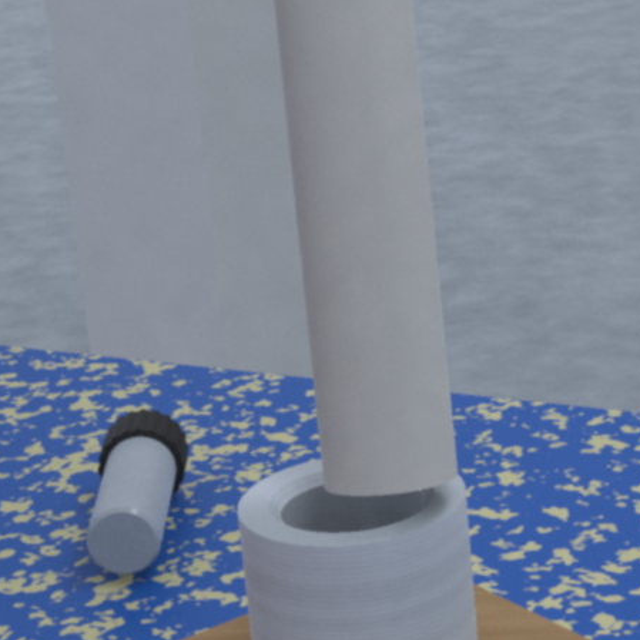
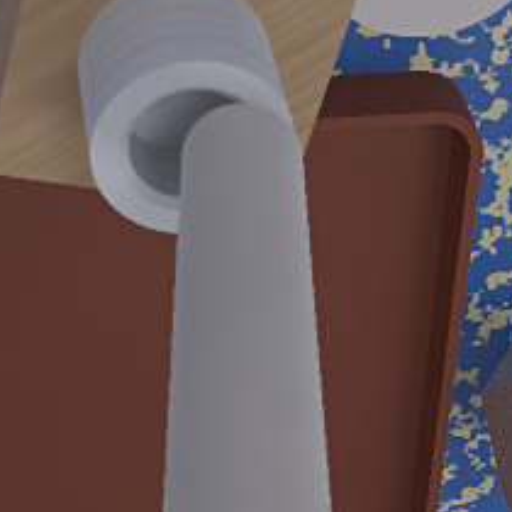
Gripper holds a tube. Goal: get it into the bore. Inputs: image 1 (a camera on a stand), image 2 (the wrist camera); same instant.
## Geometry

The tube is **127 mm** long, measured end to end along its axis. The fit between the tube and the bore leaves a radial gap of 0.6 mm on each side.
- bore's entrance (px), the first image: (351,498)
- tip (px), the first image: (391,480)
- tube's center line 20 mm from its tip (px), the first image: (372,298)
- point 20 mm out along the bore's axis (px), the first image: (335,327)
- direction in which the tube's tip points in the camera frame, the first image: [0.09, 0.99, 0.13]
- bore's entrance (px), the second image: (193,150)
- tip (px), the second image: (242,158)
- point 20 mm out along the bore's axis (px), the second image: (214,249)
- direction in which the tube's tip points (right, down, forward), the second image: [-0.01, -0.51, 0.86]
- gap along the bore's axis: 3 mm
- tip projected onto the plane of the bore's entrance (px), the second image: (238,144)
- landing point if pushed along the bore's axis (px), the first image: (393,506)
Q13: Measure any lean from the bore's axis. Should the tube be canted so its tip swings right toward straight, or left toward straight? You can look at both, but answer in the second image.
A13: Left
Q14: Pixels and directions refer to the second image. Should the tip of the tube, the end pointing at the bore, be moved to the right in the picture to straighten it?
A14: No
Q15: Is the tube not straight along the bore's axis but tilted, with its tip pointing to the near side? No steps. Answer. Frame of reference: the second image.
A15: no
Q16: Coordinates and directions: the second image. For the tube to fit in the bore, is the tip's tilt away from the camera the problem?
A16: Yes
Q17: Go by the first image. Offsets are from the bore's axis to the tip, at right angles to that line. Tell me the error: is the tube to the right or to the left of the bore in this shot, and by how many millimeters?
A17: To the right, 4 millimeters
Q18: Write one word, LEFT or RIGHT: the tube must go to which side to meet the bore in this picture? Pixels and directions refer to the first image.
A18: LEFT
